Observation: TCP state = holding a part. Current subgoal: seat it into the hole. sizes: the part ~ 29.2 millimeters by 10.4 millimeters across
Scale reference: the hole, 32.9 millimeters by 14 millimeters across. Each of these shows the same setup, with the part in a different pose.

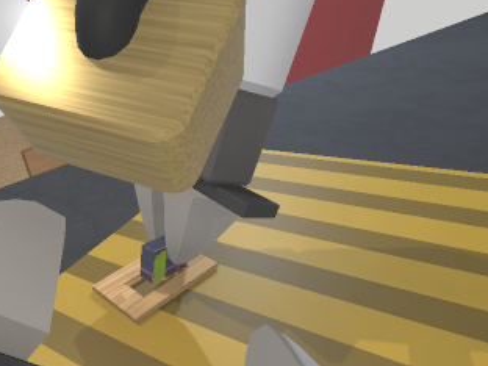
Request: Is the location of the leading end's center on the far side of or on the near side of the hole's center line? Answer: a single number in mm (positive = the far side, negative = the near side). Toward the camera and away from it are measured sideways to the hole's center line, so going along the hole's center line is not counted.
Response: -0.7
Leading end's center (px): (164, 271)

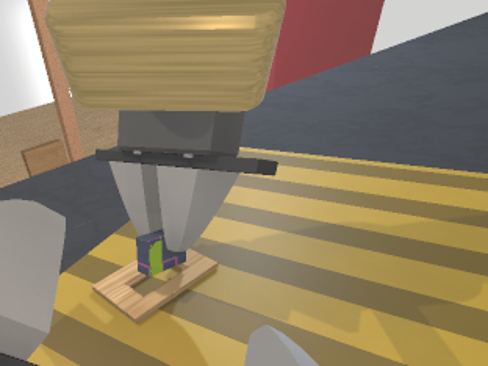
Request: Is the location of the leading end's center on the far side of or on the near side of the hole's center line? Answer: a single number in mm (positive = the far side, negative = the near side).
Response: -1.3
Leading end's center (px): (162, 266)

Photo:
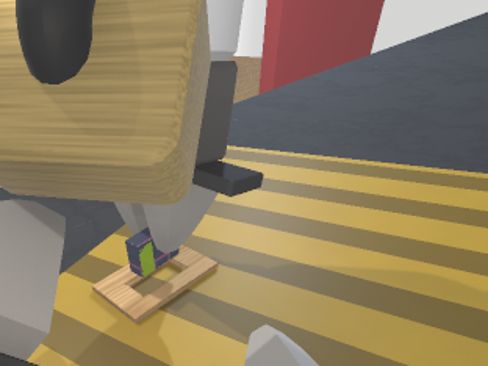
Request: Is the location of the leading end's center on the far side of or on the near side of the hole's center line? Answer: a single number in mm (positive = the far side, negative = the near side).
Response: -1.5
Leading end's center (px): (155, 262)

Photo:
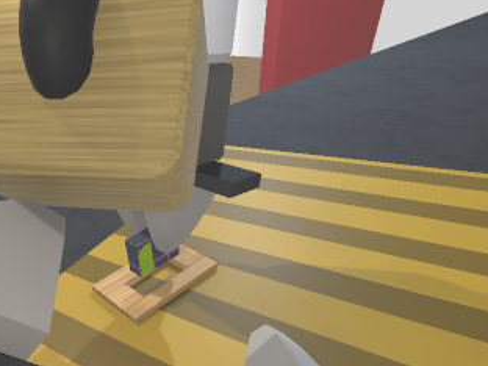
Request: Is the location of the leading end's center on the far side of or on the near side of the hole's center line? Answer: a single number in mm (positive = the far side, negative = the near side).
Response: 0.0
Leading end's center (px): (155, 262)

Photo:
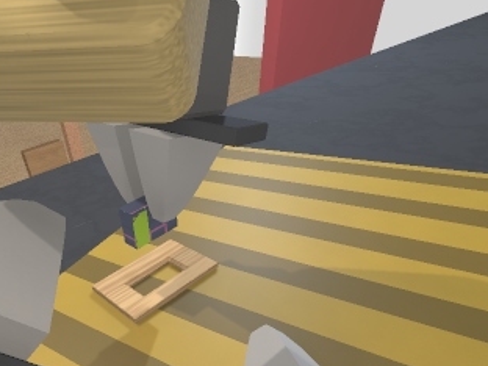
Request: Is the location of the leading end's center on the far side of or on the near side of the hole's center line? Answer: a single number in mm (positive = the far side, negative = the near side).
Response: 0.0
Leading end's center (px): (151, 234)

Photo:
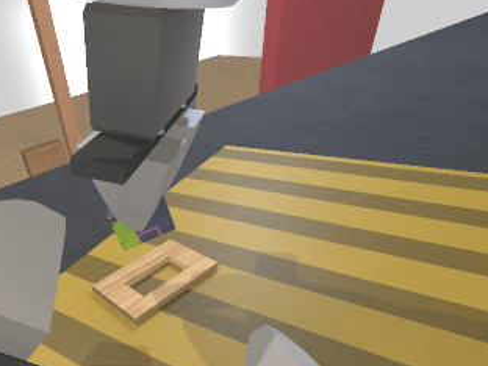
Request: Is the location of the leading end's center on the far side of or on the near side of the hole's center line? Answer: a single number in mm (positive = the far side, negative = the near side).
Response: -3.5
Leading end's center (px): (148, 235)

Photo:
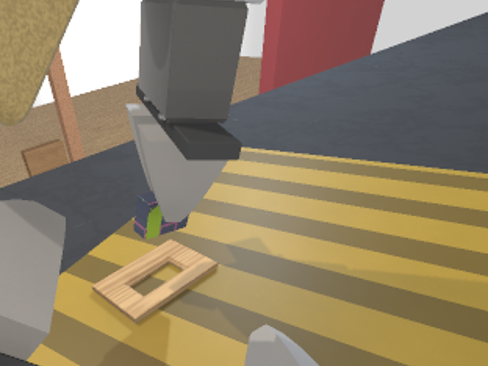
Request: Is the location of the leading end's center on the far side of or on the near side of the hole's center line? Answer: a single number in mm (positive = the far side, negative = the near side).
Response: 3.7
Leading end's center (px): (160, 228)

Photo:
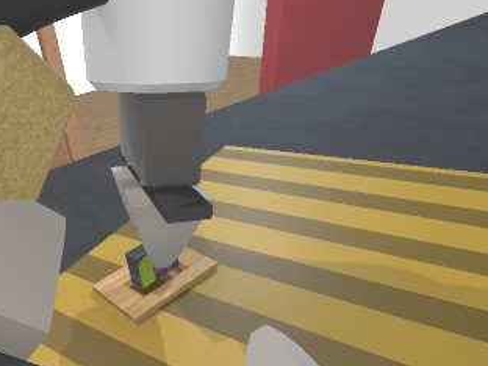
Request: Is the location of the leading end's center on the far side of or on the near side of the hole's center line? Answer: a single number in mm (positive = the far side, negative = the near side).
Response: 0.8
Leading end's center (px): (156, 273)
